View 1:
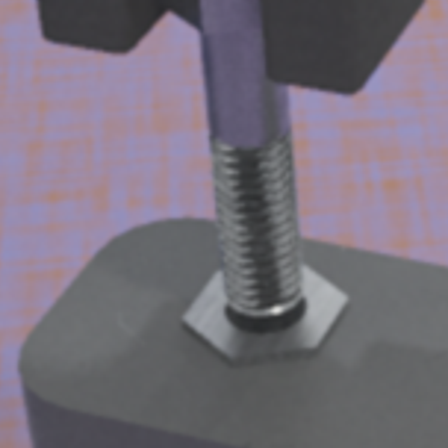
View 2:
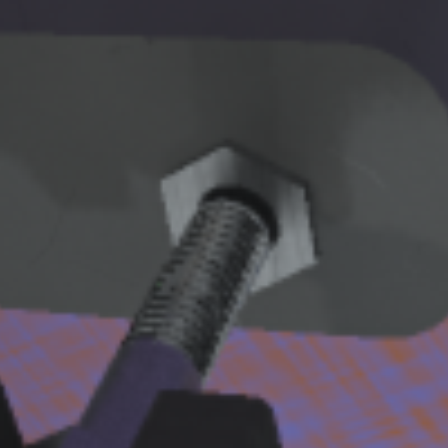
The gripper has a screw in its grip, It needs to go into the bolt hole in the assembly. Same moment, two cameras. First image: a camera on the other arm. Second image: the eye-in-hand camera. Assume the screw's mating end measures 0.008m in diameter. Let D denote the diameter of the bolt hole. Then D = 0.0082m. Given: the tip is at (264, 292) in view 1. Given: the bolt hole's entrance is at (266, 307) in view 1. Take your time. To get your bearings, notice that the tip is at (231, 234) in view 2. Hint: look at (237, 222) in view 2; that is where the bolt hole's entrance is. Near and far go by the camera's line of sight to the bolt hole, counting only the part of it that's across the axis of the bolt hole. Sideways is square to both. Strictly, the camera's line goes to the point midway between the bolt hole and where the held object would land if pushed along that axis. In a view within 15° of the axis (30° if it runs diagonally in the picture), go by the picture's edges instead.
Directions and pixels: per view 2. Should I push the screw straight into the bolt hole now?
Yes. It's lined up and straight, so push it straight in.
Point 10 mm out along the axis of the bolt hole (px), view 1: (258, 226)
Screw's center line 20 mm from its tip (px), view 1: (249, 123)
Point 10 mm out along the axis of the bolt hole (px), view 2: (202, 287)
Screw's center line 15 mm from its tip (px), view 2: (176, 337)
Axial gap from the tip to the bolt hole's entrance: 1.9 mm
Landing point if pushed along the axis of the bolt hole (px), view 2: (237, 222)
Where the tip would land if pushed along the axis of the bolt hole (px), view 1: (265, 308)
